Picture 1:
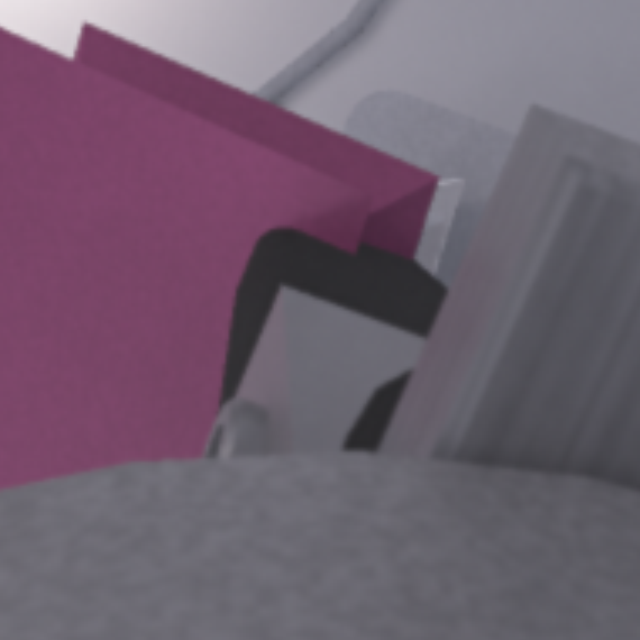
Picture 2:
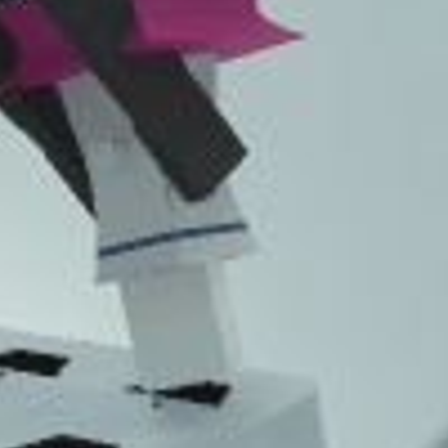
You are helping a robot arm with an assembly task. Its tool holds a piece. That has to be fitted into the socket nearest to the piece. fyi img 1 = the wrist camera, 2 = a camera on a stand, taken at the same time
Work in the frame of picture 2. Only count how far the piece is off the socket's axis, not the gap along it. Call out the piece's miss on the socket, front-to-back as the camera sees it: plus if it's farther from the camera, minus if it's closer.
-4 mm
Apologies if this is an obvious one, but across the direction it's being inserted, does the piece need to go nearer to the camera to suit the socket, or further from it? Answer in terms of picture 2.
further
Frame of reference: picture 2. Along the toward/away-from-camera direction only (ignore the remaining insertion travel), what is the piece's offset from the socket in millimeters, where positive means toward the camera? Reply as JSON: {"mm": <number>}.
{"mm": 4}
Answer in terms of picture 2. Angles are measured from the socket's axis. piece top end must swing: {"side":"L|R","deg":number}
{"side":"R","deg":2.7}
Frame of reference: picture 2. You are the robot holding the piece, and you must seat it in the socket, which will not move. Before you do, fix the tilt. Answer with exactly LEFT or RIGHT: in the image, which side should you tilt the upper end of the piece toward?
RIGHT
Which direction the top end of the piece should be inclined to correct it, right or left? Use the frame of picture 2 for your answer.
It should be inclined to the right.
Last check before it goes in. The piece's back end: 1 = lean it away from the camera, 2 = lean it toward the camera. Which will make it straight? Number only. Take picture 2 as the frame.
2
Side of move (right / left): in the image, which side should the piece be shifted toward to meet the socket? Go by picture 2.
Left
